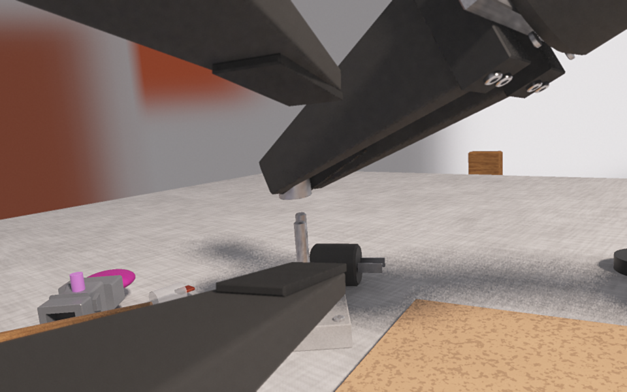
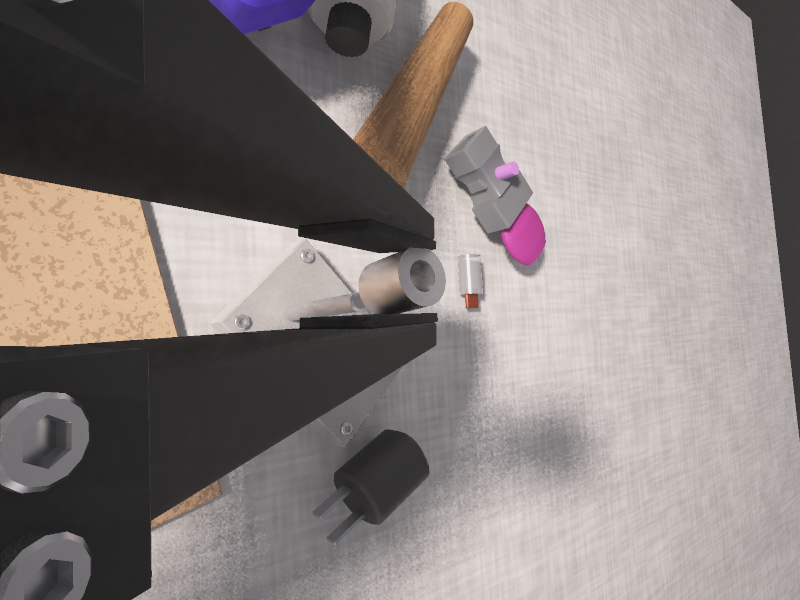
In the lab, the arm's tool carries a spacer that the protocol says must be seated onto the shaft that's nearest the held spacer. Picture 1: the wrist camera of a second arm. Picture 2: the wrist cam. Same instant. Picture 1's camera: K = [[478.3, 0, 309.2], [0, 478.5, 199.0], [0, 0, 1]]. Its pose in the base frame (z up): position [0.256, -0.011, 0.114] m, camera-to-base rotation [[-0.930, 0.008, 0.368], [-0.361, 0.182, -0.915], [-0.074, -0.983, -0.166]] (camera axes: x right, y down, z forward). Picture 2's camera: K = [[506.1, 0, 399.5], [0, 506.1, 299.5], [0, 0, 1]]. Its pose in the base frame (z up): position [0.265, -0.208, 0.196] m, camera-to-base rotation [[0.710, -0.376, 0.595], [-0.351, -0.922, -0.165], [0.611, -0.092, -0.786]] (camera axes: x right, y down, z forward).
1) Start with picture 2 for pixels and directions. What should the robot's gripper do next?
Swing the spacer's rear end 4 deg down in the image, pivoting on its leading end. Move the spacer 3 mm down in the image. Then guide it straight on.
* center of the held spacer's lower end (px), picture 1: (295, 196)
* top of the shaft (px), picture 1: (299, 221)
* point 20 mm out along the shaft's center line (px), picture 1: (296, 182)
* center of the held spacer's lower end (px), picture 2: (381, 289)
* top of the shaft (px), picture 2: (359, 301)
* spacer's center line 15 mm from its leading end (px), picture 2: (413, 278)
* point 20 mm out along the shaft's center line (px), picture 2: (398, 295)
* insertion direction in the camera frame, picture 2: [-0.61, 0.09, 0.79]
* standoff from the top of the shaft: 14 mm
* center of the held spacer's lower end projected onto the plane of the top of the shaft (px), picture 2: (356, 293)
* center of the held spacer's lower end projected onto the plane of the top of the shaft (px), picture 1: (297, 222)
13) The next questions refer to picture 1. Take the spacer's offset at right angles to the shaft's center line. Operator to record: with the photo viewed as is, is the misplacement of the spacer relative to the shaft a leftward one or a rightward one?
Leftward
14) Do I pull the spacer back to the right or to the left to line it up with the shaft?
right
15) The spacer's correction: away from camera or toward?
Away from the camera.
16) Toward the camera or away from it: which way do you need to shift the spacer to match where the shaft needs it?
Away
